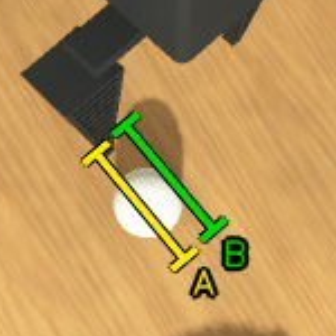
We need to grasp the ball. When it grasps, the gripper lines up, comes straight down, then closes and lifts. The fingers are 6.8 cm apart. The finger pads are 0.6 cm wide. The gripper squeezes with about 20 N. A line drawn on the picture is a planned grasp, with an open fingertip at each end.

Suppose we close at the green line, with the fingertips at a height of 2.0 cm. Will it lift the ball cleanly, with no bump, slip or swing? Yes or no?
No
